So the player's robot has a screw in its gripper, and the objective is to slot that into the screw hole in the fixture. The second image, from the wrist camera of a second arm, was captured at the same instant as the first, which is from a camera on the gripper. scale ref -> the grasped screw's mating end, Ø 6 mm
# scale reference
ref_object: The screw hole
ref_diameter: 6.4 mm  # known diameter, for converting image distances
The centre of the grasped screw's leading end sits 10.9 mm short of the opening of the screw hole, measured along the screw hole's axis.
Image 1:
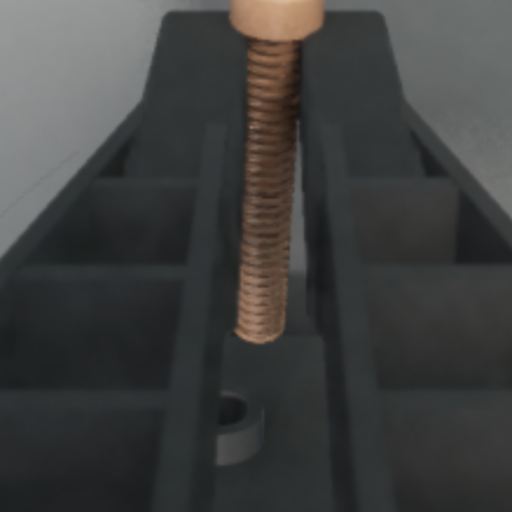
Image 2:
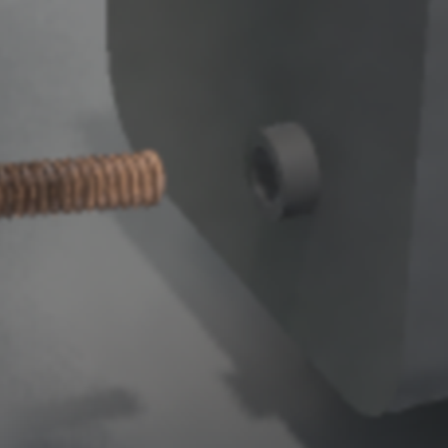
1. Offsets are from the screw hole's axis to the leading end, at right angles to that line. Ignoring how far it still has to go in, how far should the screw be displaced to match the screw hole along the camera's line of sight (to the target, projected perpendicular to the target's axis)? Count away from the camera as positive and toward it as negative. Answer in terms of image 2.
-3.5 mm
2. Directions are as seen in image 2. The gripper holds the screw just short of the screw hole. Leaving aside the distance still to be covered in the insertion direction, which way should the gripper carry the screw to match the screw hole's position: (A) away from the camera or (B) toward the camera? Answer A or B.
B
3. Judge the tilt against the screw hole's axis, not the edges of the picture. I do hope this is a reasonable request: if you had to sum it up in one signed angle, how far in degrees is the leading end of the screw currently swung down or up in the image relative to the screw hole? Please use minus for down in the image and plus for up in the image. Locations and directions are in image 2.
-8°
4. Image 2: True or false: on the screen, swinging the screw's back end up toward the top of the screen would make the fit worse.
True
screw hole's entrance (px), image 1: (222, 408)
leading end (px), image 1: (258, 326)
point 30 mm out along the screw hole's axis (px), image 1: (218, 173)
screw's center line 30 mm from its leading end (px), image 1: (271, 95)
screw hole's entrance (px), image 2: (264, 176)
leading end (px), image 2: (153, 178)
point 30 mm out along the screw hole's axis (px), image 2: (1, 237)
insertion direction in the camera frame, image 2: [0.92, -0.25, 0.30]
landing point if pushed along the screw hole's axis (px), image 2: (246, 157)
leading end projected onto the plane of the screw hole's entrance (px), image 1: (258, 407)
